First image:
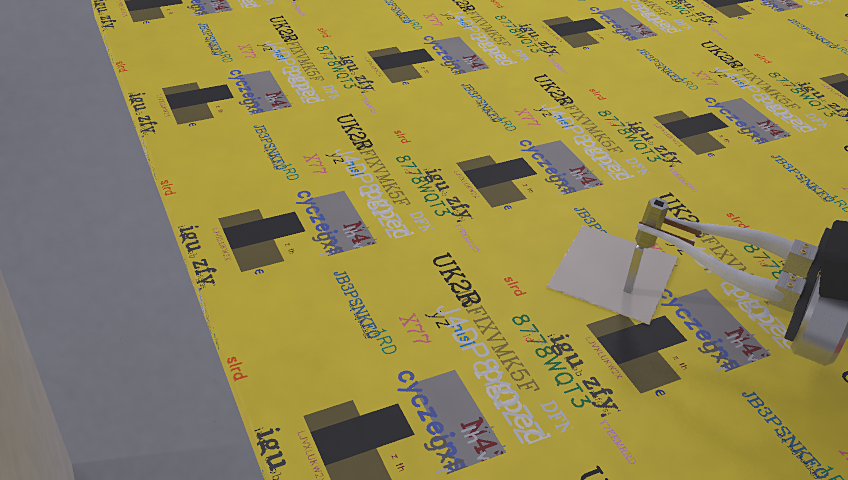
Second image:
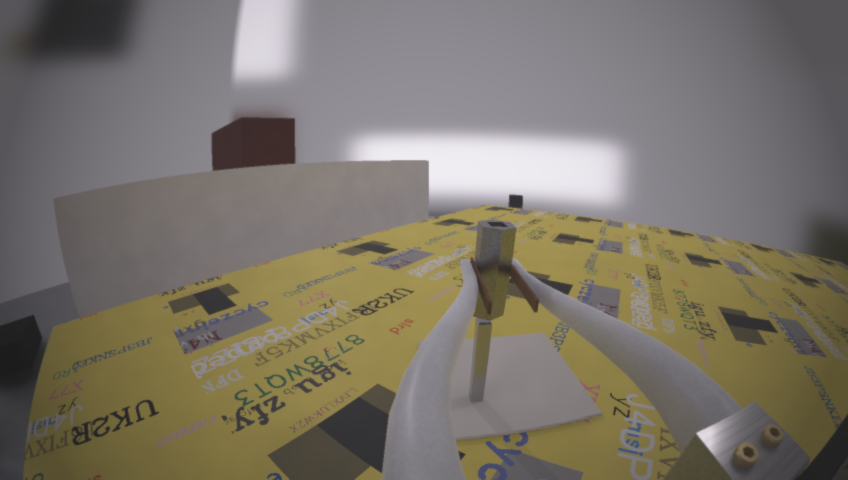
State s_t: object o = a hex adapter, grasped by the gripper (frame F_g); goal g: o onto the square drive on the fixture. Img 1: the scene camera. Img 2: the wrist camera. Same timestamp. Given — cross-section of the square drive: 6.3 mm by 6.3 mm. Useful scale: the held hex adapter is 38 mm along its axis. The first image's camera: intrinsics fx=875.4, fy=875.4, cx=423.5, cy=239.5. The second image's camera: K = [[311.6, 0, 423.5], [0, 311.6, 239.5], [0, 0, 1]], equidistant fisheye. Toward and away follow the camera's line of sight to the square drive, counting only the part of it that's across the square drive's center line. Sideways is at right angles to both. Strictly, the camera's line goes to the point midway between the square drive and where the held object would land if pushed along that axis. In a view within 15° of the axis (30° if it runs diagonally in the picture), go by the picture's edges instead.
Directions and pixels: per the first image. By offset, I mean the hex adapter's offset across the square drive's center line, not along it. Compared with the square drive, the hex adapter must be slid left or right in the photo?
Left
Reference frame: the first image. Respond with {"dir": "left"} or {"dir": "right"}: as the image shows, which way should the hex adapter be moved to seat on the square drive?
{"dir": "left"}
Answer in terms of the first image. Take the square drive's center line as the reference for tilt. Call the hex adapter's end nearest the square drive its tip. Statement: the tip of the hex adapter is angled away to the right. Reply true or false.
false
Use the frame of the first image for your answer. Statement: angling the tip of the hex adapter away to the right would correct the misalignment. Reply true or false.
true
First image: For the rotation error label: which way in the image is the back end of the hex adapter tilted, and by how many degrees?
Right, 4.0°
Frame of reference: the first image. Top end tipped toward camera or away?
away
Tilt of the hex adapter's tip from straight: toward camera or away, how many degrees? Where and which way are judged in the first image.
Toward, 1.7°
